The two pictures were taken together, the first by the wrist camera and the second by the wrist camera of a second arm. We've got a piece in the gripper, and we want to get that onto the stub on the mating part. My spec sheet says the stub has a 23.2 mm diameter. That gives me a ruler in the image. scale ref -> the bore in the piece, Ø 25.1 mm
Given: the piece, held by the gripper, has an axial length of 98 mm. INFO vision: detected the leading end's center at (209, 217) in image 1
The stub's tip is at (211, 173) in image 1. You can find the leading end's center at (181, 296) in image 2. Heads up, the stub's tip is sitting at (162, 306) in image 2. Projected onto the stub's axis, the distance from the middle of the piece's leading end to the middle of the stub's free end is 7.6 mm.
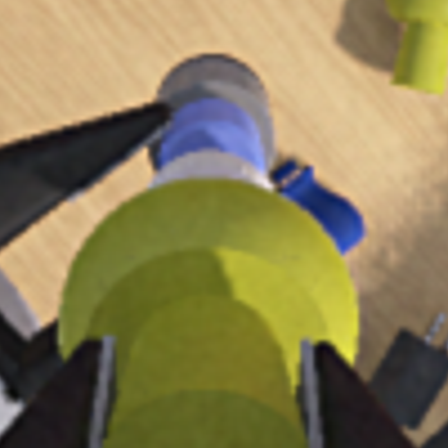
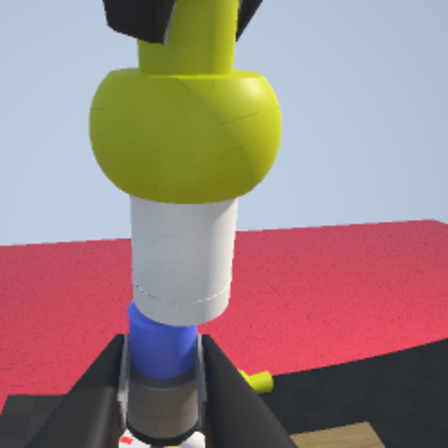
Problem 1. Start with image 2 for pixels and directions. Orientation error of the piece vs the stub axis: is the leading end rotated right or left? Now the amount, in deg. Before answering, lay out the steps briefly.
Leading end at (181, 296)
50 mm back along its center line: (185, 134)
If it were straight, that would be at (185, 134)
The difference has a component of 0.0 px left
At about 3.93 px/mm, that's 0.0 / 3.93 = 0.0 mm
Its back end leans asin(0.0 / 50) = 0° that way
Answer: 0 degrees

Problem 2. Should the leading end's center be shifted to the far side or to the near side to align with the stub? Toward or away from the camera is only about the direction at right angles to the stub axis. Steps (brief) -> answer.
Image 2: leading end at (181, 296), stub at (162, 306)
Image 1: leading end at (209, 217), stub at (211, 173)
Let g be the gap along the axis, d the offset away from image 2's camera, and s the offset to the right in image 2
s ≈ 5.7 mm
In image 2 it looks 3.1 mm out along the axis: 0.79 g + 0.61 d - 0.02 s = 3.1
In image 1 it looks 9.1 mm out along the axis: 0.29 g - 0.58 d + 0.76 s = 9.1
Solving: g = 7.5 mm, d = -4.5 mm
Answer: far side

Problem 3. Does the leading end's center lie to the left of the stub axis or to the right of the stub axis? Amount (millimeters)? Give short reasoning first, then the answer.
Leading end at (181, 296), stub at (162, 306)
Gap along the axis ≈ 7.6 mm
Pushed straight on, it lands at (180, 315)
Its miss has a component of 17.6 px right
Scale that way ≈ 3.09 px/mm
Offset = 17.6 / 3.09 = 5.7 mm
Answer: right, 5.7 mm
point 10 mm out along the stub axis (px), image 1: (210, 188)
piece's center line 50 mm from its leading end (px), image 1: (208, 317)
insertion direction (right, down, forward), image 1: [0.03, -0.21, 0.98]
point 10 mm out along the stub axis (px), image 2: (163, 280)
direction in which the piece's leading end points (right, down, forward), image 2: [0.01, 0.89, 0.46]
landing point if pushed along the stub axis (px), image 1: (210, 205)

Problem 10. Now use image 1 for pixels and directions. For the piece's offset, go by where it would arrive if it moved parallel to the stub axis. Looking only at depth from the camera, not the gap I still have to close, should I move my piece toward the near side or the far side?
Toward the near side.
